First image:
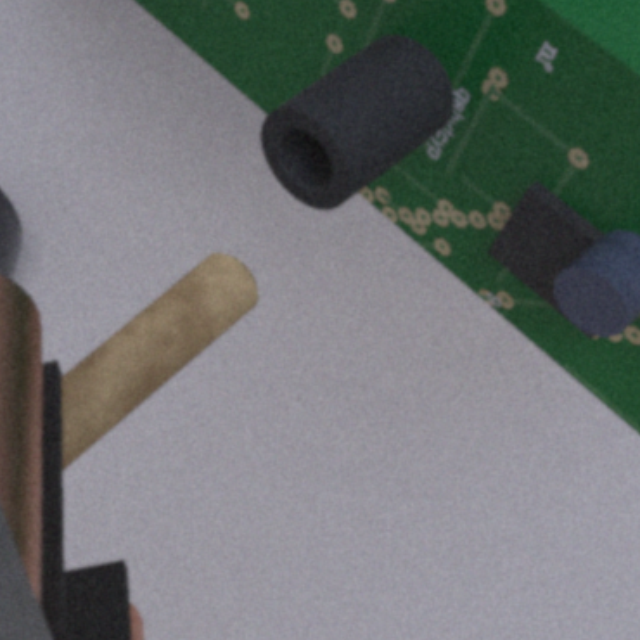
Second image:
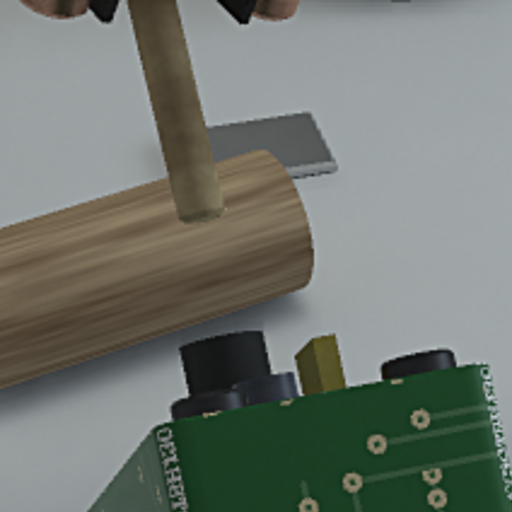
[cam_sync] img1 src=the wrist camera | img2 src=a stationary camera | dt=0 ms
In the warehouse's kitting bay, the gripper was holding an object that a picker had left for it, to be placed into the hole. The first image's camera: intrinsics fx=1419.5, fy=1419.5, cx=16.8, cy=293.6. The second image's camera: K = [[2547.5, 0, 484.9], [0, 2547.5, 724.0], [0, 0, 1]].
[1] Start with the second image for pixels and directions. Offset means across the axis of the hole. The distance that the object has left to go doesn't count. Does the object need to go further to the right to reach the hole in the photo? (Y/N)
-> N

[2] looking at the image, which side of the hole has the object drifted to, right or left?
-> right

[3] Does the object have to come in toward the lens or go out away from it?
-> out

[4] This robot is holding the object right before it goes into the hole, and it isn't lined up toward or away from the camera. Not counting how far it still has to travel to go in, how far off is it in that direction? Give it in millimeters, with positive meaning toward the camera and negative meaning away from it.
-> +4.3 mm

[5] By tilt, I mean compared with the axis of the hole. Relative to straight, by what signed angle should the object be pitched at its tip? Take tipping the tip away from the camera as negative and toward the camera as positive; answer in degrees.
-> +3°

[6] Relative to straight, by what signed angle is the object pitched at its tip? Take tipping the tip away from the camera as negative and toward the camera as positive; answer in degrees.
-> -3°

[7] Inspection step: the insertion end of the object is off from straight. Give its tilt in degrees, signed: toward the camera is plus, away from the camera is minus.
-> -3°
